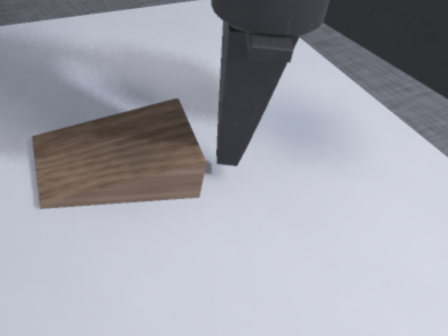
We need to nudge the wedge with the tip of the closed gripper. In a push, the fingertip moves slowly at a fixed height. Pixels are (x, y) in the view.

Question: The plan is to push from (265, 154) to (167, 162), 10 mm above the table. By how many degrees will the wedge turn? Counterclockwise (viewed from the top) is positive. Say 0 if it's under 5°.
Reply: -17
